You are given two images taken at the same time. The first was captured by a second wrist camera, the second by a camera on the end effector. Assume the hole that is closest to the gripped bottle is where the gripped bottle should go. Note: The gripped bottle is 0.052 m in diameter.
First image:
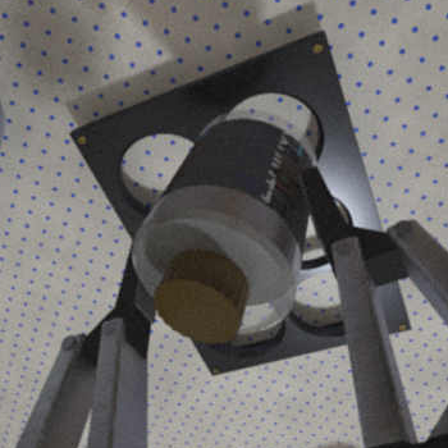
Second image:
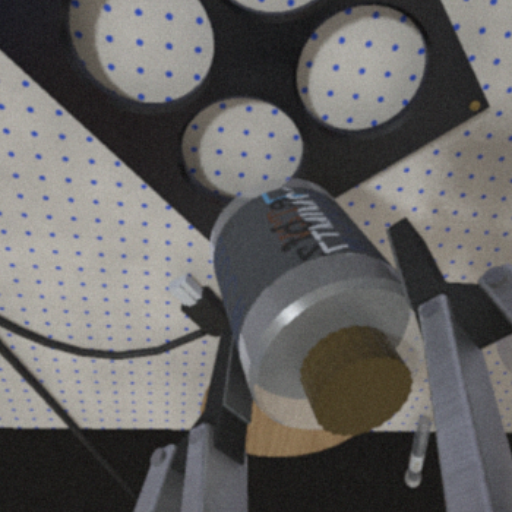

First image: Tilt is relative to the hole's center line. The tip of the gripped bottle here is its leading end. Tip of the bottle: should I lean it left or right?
Left.

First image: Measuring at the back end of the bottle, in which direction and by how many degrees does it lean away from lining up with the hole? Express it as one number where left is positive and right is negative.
+15°

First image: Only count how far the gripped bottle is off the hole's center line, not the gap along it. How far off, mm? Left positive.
8 mm

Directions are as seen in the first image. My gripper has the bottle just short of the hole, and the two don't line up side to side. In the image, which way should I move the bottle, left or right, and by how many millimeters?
Right, 8 mm

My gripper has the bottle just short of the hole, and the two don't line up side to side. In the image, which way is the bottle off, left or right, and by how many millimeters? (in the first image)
Left, 8 mm

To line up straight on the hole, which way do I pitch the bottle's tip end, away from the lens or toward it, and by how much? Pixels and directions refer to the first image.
Away from the lens, 4°

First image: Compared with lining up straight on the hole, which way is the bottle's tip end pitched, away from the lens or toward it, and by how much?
Toward the lens, 4°

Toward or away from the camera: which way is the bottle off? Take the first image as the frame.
Toward the camera

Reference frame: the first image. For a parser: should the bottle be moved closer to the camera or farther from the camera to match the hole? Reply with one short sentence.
It should be moved farther from the camera.

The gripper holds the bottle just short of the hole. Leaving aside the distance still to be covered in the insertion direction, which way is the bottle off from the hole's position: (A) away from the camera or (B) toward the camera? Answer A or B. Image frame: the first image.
B
